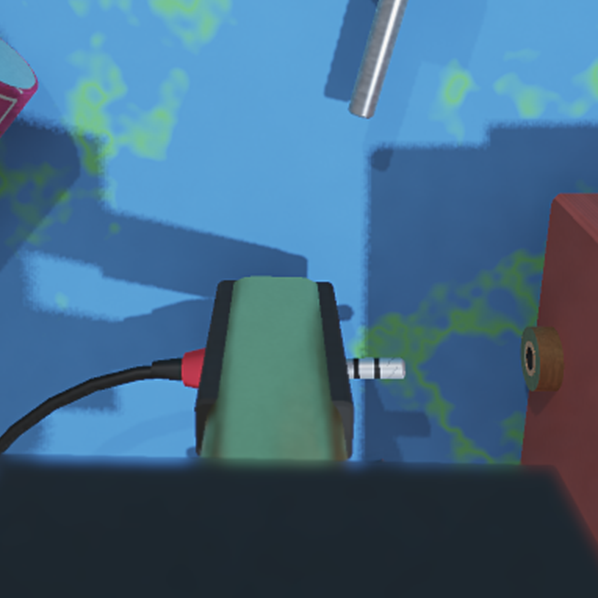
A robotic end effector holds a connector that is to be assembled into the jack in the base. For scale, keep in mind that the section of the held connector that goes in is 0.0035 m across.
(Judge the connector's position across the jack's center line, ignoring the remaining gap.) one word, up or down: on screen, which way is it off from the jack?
down

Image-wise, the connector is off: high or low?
Low

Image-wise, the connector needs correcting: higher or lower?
Higher

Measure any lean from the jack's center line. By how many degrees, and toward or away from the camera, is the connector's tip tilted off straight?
4.6 degrees, toward the camera.

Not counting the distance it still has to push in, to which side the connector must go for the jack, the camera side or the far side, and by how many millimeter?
To the far side, 3.9 mm.

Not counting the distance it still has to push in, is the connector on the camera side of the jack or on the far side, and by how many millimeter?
On the camera side, 3.9 mm.
